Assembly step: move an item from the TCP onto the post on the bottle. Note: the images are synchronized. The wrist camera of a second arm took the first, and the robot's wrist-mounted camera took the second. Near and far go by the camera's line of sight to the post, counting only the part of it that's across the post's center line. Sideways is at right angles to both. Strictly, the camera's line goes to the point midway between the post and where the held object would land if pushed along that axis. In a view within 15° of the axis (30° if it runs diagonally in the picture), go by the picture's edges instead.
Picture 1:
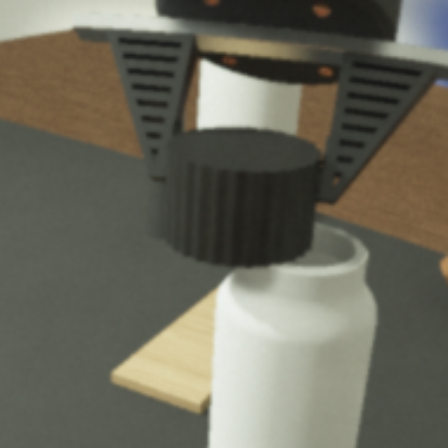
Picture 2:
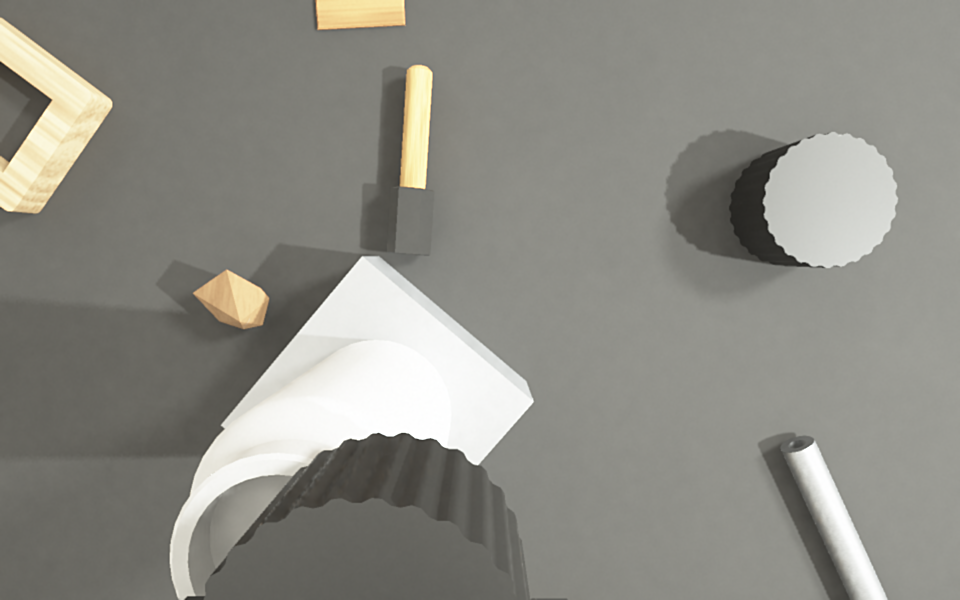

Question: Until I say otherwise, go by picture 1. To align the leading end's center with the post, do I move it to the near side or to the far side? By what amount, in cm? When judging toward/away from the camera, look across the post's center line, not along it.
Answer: 0.2 cm to the near side

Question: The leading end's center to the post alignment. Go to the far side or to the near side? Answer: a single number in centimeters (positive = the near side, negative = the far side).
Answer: 0.2

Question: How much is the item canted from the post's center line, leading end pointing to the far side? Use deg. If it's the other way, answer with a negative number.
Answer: 0

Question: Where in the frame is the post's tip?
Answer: (303, 244)

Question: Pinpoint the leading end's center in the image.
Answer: (238, 236)

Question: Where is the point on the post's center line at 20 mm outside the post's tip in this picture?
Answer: (309, 184)

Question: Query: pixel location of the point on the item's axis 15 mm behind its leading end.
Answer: (241, 191)

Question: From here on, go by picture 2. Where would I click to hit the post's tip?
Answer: (279, 563)

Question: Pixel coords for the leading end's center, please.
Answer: (393, 558)

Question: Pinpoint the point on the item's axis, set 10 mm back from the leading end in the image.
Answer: (384, 589)

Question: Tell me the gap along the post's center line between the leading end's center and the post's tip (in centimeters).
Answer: 0.0

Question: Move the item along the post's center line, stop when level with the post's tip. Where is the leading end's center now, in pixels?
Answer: (393, 558)

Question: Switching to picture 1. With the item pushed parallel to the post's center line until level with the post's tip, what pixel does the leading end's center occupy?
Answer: (238, 236)

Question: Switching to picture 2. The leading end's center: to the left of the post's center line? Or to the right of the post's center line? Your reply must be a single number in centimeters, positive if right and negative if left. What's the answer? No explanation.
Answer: 1.8

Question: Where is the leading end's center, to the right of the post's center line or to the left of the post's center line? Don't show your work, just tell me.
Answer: Right
